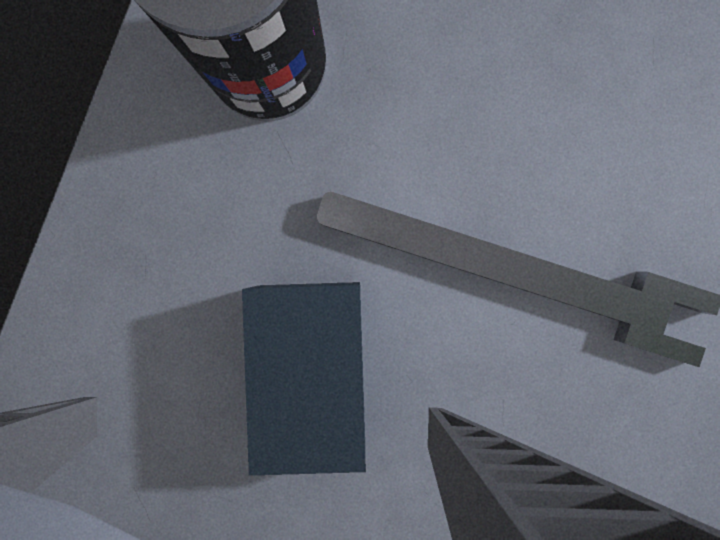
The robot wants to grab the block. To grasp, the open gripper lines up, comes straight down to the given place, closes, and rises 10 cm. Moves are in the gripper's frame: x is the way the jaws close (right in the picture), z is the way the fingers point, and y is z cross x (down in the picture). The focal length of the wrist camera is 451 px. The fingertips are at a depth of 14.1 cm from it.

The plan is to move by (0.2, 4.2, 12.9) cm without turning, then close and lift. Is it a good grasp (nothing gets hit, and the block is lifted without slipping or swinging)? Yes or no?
Yes

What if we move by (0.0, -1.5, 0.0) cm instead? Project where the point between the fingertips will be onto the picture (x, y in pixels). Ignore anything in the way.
(263, 375)
